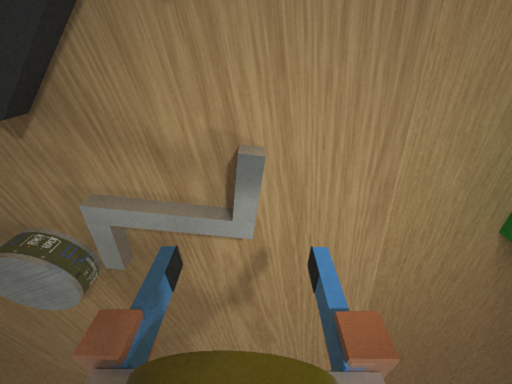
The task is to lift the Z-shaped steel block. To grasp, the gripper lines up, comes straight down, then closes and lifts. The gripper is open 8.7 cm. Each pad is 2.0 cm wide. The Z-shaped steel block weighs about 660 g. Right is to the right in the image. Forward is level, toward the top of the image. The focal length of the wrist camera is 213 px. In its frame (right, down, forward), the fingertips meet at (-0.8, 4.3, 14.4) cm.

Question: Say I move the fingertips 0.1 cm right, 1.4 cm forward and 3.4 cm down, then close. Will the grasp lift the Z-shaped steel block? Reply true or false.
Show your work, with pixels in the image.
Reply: Open fingertips: (191, 208) and (303, 208)
Their height above the table: 2.1 cm
Way in: clear.
Between the pads: nothing. They close 0.4 cm short of it.
Answer: false
